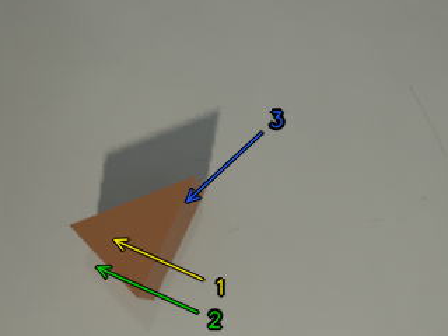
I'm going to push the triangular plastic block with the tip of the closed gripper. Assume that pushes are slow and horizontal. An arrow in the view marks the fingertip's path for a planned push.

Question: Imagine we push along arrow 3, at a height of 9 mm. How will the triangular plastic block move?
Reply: It slides along with almost no turn.
